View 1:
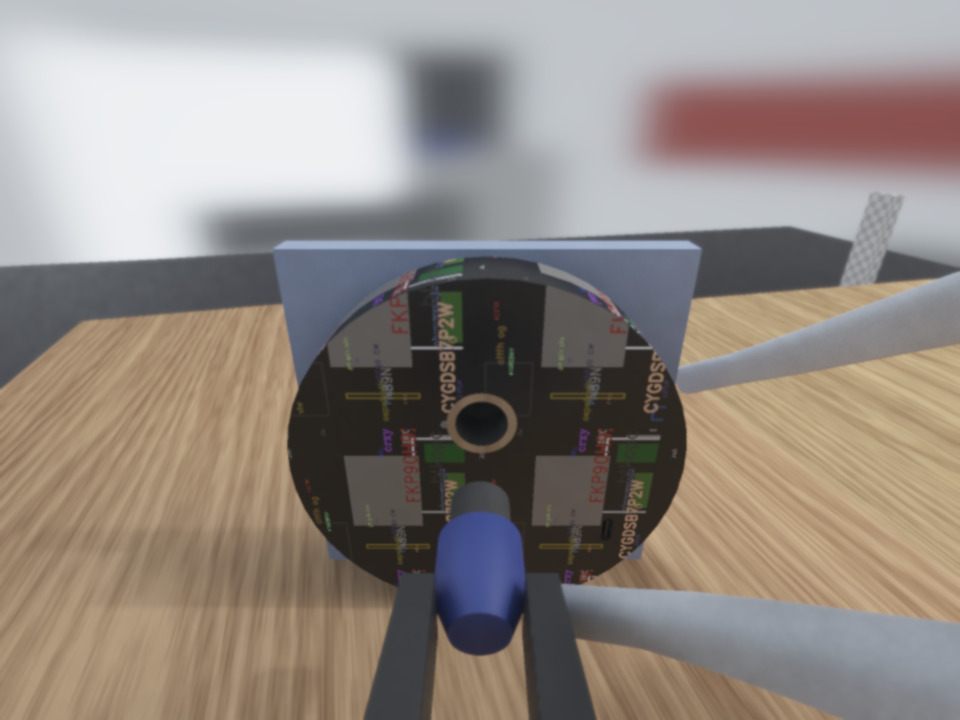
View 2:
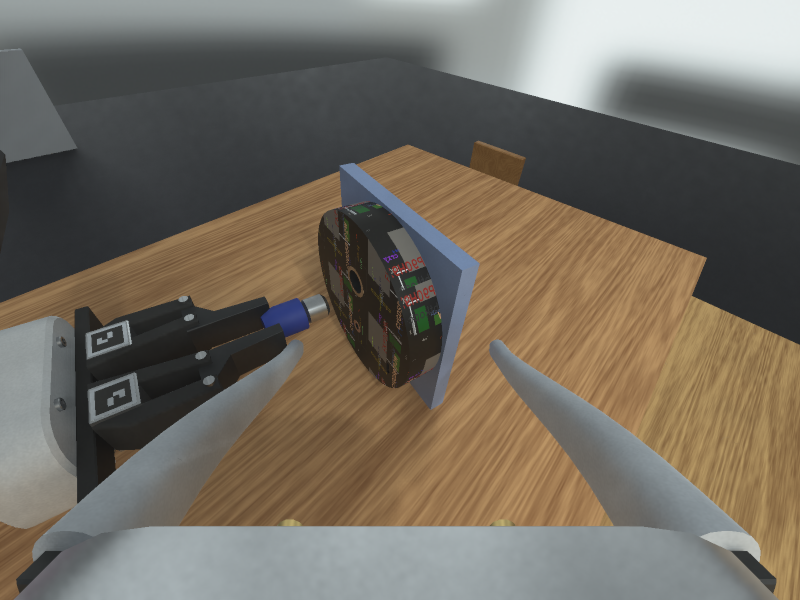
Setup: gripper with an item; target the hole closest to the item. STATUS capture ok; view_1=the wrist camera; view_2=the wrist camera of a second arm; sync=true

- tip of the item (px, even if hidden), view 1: (480, 498)
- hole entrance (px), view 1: (481, 424)
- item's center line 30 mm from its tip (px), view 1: (480, 610)
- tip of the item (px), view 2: (326, 304)
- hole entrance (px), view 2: (355, 281)
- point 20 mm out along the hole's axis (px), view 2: (322, 293)
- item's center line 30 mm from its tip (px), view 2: (273, 324)
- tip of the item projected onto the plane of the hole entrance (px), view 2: (355, 293)
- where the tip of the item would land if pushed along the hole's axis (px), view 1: (480, 451)
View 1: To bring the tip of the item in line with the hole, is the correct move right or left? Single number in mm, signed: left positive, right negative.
-0.5
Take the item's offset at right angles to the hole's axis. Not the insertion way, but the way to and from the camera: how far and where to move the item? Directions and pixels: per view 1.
9.0 mm closer to the camera
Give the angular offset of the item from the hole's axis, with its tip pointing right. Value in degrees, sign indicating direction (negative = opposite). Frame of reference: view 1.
0
